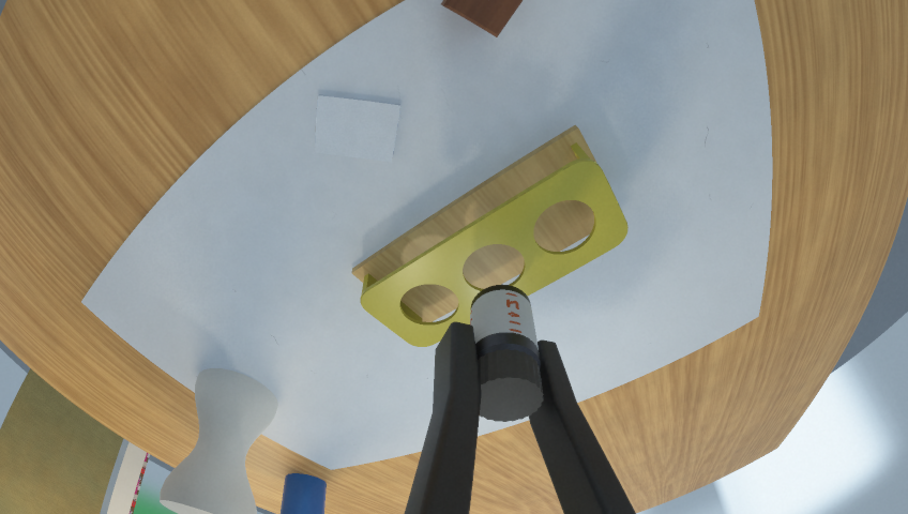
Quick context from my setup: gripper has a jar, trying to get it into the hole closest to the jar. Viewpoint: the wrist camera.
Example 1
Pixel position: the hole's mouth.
(494, 269)
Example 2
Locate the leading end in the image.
(500, 306)
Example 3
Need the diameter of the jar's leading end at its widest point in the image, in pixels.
50 px
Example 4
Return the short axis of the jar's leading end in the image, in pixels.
39 px
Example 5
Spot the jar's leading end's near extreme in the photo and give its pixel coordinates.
(496, 286)
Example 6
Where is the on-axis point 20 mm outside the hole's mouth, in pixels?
(501, 303)
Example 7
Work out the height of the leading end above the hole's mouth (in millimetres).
13 mm
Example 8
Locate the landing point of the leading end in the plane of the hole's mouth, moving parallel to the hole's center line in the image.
(496, 285)
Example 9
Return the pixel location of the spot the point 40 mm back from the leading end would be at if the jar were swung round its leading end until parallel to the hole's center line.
(517, 388)
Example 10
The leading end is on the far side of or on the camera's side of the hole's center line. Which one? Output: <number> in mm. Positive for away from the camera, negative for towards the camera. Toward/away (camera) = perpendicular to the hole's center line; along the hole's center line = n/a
9
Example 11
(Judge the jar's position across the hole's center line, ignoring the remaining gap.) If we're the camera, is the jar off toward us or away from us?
away from us
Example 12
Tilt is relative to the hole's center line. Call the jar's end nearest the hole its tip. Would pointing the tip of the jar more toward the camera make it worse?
No
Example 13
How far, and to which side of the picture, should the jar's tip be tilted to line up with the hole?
4.8° to the left
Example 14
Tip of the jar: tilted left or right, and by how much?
Right by 4.8°
